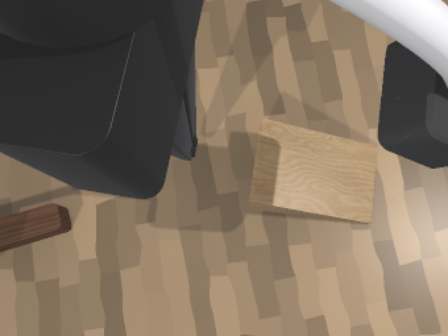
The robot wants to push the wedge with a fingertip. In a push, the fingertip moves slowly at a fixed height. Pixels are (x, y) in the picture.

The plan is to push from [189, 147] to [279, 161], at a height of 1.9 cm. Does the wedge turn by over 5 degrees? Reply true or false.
false
